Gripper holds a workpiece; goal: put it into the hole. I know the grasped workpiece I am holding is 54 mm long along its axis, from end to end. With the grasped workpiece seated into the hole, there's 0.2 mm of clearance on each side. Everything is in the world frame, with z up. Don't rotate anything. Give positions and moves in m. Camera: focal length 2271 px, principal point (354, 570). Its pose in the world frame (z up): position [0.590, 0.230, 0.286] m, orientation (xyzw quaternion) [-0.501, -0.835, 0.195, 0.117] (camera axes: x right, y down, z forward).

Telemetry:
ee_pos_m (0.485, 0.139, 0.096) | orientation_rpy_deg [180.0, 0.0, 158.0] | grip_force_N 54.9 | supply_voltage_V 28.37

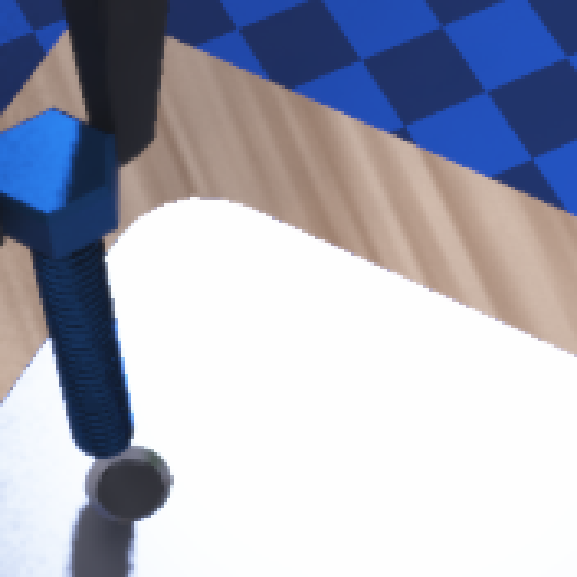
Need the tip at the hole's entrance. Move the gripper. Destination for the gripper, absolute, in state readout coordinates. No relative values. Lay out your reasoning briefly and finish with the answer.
Now at (0.485, 0.139, 0.096)
Move by (0.000, 0.003, -0.010)
x: 0.485 + 0.000 = 0.485
y: 0.139 + 0.003 = 0.142
z: 0.096 - 0.010 = 0.086
=> (0.485, 0.142, 0.086)
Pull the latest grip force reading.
54.9 N
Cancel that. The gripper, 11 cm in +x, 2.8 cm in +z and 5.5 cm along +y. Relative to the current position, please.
(0.110, 0.055, 0.028)
